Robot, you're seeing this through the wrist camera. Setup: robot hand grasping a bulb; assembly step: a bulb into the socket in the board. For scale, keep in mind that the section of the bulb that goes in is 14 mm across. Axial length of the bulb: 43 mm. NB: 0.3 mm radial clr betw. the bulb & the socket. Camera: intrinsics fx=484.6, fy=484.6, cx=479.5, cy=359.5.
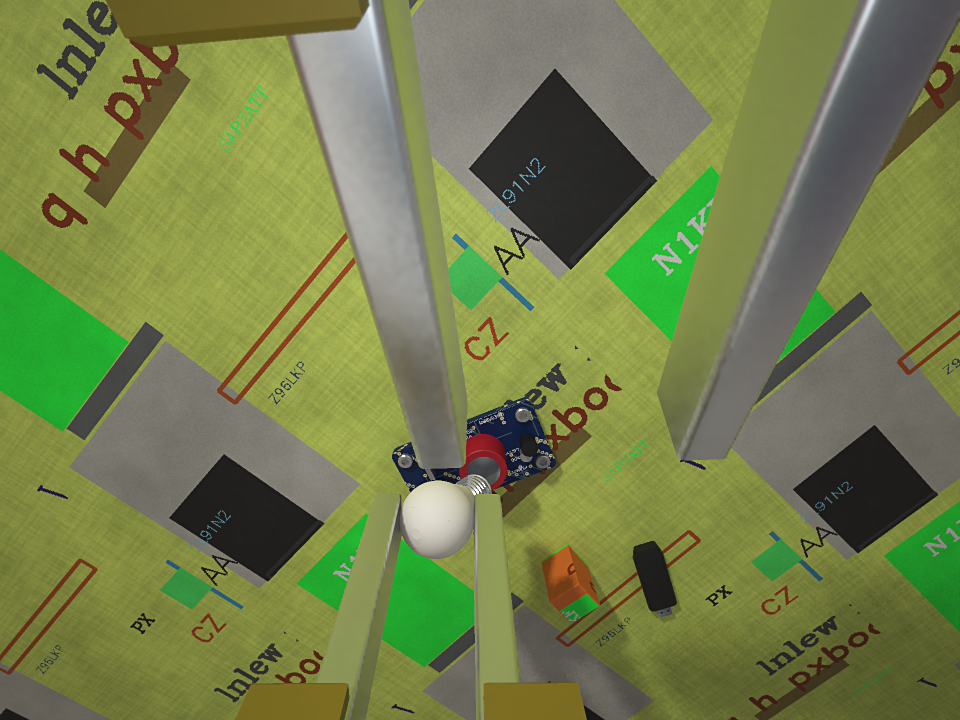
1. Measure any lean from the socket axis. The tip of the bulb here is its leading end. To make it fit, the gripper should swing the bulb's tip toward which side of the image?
Left

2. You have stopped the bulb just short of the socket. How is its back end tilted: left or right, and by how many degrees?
Left, 28°

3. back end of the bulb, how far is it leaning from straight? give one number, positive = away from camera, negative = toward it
-14°

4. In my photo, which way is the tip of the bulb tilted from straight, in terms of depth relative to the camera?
Away from the camera

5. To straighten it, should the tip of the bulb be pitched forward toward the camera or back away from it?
The tip should be pitched forward toward the camera.

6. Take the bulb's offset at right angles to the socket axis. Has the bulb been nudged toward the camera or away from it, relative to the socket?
Toward it

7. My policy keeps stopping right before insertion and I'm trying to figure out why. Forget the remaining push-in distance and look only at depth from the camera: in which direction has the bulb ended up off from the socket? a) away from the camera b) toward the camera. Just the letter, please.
b

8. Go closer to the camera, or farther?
Farther.

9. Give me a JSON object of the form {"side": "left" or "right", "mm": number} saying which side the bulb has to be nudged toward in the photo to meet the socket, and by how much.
{"side": "right", "mm": 3.0}
